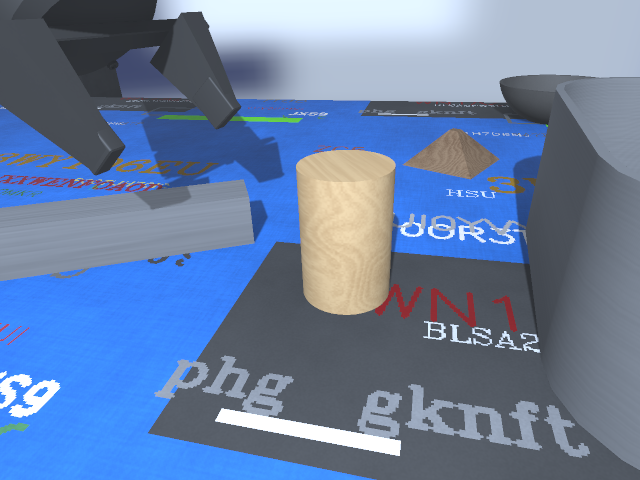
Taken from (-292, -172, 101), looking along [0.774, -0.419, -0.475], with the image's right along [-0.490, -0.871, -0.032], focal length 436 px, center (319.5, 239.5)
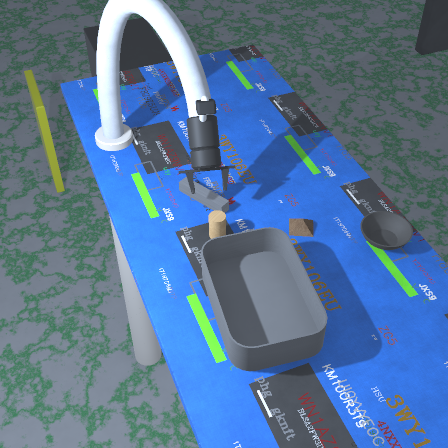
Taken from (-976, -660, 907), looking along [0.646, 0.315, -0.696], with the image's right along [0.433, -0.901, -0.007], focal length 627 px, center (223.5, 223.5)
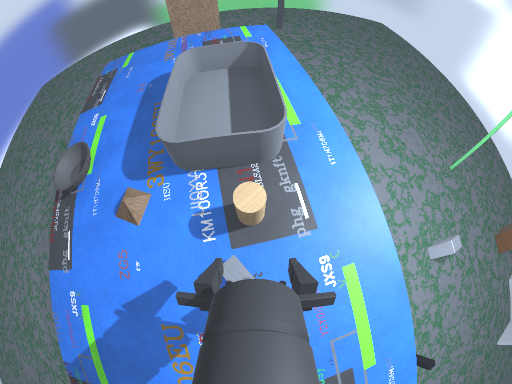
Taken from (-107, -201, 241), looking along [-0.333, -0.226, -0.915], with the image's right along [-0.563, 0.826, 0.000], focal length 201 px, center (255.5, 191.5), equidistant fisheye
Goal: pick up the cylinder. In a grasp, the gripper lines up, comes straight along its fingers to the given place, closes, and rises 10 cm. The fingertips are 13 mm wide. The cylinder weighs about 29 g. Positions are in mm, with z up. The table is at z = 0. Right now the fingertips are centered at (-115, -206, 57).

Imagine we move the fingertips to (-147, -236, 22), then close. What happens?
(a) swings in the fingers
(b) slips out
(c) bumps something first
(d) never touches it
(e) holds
d
